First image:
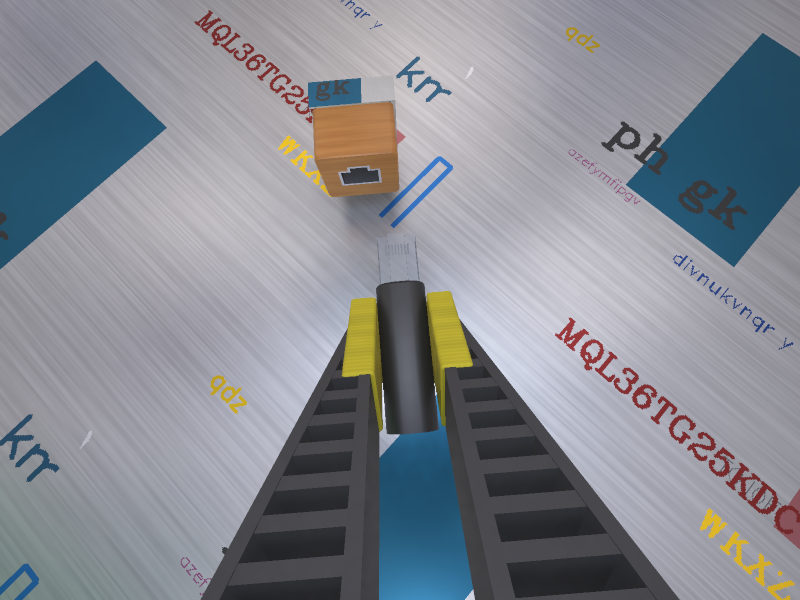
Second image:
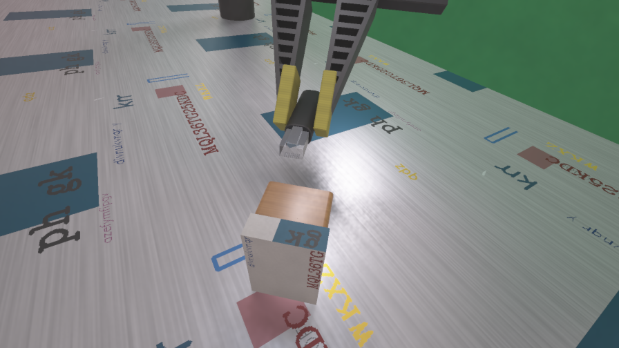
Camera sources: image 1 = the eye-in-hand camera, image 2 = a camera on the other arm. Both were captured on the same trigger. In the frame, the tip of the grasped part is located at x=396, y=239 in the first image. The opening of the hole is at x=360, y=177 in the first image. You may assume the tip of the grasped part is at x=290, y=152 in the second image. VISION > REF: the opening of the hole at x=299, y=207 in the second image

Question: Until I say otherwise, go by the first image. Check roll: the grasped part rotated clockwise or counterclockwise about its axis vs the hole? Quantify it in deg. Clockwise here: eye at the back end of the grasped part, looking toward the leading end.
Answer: 0 degrees
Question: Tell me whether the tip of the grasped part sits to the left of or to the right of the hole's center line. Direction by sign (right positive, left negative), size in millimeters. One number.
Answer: 10
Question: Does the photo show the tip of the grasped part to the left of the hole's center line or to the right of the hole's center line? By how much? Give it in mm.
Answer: 10 mm right
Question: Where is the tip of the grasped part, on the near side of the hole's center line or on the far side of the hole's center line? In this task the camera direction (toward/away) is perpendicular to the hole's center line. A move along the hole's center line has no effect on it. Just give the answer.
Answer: near side
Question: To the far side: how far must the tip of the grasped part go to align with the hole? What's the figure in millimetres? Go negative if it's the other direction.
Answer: 8
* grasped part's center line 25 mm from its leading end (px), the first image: x=403, y=318
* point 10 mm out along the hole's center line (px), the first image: x=362, y=204
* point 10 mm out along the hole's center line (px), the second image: x=304, y=190
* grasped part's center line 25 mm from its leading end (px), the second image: x=301, y=125
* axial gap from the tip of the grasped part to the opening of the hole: 26 mm
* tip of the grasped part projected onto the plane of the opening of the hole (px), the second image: x=275, y=190
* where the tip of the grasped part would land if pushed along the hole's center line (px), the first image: x=389, y=162
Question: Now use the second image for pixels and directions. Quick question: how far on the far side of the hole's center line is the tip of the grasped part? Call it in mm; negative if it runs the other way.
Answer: -5
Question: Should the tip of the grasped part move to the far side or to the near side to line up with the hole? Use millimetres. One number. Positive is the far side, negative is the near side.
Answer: 5
